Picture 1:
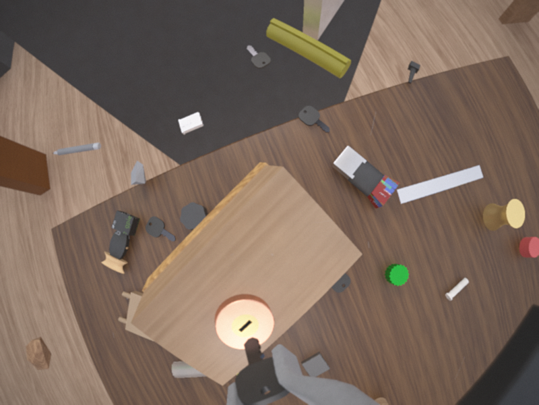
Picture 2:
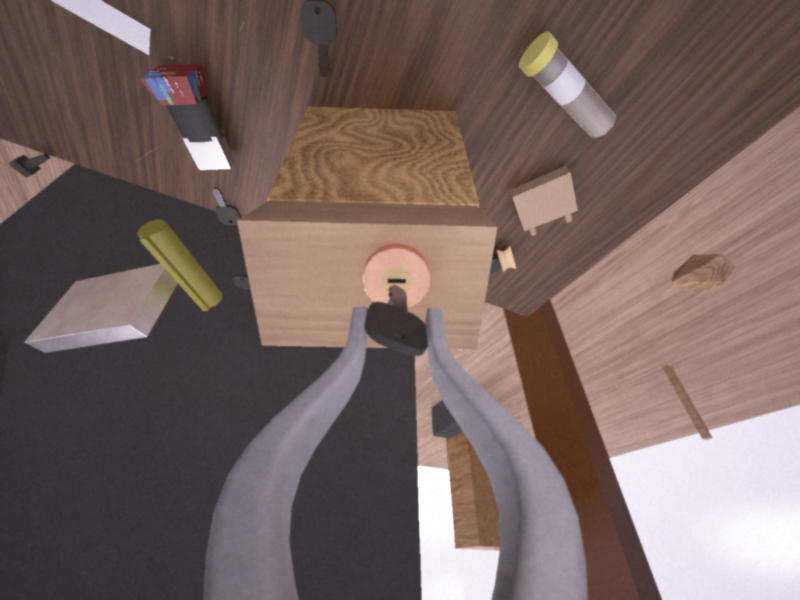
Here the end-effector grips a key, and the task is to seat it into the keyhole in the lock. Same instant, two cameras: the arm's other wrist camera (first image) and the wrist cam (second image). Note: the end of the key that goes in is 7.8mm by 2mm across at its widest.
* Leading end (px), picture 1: [251, 339]
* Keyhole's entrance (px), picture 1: [245, 326]
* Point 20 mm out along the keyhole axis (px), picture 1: [251, 348]
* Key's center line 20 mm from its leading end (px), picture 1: [258, 365]
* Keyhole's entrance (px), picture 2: [396, 281]
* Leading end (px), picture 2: [396, 287]
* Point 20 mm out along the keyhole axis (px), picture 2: [396, 302]
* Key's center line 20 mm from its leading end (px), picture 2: [396, 311]
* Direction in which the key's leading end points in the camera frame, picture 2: [0.00, -0.46, 0.89]
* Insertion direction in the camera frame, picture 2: [0.00, -0.47, 0.88]
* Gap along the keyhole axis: 10.6 mm
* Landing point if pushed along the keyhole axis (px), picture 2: [396, 277]
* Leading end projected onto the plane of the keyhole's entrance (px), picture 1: [247, 327]

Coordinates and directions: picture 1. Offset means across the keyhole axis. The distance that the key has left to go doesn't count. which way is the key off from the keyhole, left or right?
right

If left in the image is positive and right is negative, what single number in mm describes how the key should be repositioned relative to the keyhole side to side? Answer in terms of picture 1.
+1.0 mm

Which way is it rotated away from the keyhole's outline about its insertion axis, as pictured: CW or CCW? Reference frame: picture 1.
CW

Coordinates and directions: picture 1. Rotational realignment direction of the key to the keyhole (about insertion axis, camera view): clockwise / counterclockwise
counterclockwise

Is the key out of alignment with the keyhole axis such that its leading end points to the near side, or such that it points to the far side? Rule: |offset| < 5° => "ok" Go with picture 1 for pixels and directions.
ok

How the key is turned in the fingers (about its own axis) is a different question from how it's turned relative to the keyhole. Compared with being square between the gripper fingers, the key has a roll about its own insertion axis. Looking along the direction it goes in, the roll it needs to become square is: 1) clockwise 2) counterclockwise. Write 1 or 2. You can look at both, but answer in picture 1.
2

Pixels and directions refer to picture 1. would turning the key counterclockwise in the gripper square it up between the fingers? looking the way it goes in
yes

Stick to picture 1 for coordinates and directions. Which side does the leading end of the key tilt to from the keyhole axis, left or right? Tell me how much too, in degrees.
0°
